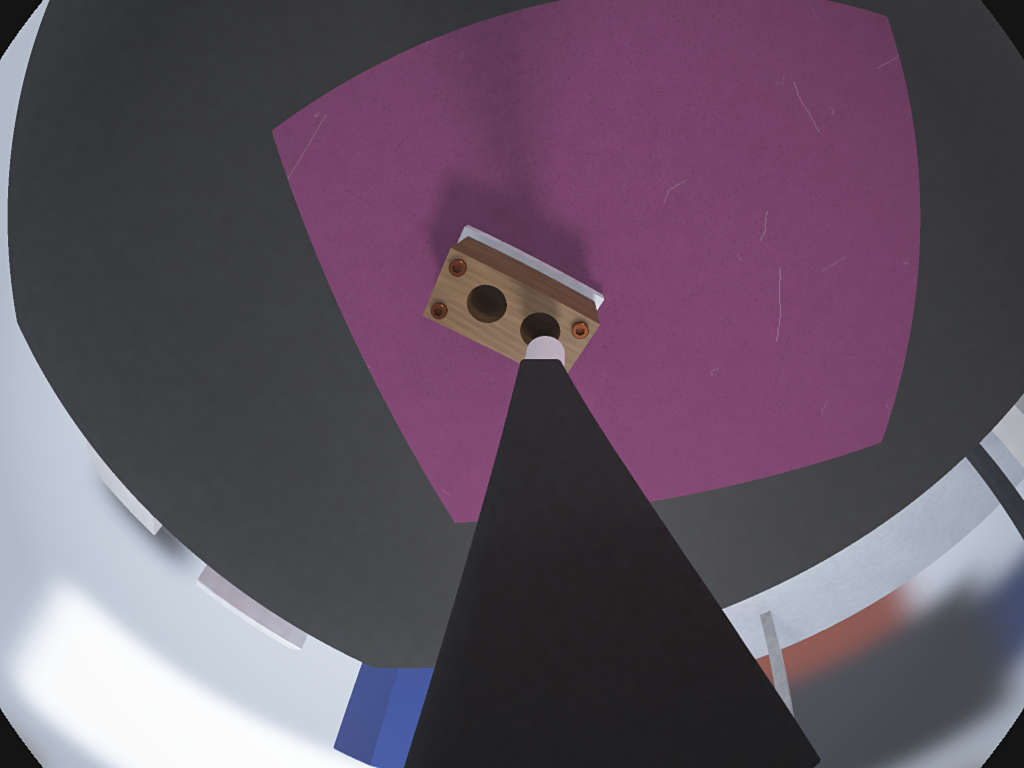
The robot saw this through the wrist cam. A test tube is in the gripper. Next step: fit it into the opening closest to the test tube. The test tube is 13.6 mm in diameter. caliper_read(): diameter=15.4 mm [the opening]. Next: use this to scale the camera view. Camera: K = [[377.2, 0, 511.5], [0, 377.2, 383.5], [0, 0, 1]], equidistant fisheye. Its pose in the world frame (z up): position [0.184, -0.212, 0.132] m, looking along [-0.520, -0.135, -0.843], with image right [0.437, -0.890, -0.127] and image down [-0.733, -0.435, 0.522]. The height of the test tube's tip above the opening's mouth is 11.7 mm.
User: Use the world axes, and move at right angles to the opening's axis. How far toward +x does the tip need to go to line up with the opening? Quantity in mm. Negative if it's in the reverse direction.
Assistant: 1.3

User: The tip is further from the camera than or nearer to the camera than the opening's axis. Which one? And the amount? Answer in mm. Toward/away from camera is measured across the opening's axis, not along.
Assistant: 2.6 mm further

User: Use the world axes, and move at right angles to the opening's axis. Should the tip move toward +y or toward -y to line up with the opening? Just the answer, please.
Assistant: +y

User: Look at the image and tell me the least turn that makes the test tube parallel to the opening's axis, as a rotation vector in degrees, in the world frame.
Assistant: [0, 1, 0]

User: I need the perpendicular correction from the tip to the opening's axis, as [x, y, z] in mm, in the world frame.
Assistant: [1.3, 3.8, 0.0]

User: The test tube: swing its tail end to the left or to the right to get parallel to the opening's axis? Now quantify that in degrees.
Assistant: 0 deg

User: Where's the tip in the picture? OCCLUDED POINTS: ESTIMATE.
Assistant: [545, 352]

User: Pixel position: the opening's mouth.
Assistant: [540, 331]

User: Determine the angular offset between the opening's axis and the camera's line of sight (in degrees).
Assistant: 24

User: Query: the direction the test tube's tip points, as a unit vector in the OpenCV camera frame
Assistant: [0.13, -0.53, 0.84]

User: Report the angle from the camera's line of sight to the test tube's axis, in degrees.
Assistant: 27

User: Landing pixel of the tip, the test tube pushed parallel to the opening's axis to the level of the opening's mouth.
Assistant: [547, 338]
